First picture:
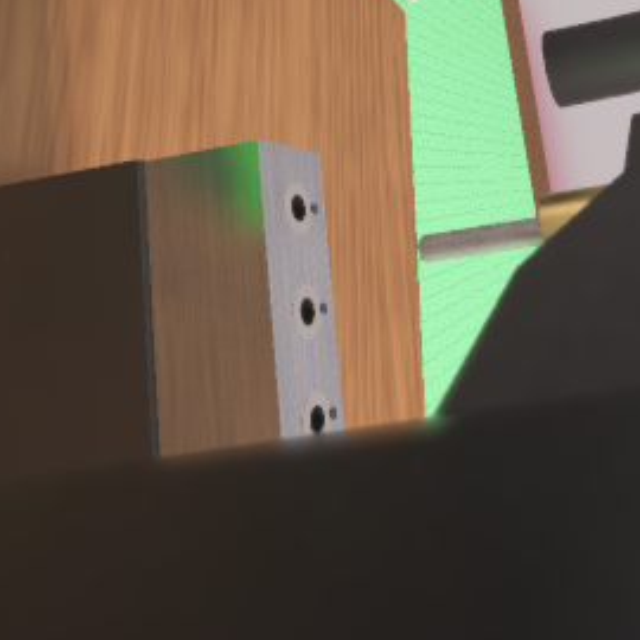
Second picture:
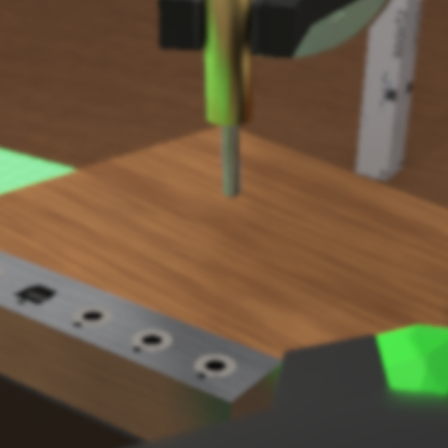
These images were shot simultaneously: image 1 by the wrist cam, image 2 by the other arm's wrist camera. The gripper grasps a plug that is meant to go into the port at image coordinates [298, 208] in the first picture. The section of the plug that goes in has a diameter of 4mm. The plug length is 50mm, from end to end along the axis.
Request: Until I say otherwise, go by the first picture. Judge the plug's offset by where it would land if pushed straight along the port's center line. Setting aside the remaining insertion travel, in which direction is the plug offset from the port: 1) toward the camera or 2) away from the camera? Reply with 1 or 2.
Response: 1

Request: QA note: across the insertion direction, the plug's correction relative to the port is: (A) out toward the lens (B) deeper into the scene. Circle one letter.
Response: B

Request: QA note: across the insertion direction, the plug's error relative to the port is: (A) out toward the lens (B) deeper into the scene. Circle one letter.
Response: A

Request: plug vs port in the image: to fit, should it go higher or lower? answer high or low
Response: high

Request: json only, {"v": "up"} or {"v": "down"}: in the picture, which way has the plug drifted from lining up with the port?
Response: {"v": "down"}
